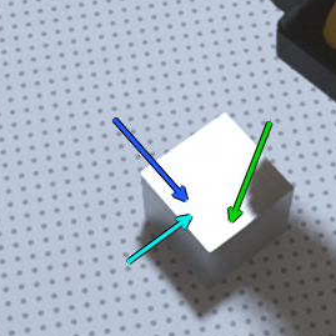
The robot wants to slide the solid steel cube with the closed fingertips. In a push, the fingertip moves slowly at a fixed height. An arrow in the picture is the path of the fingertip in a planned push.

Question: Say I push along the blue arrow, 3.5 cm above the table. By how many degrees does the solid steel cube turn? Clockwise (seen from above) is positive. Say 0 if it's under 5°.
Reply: -18
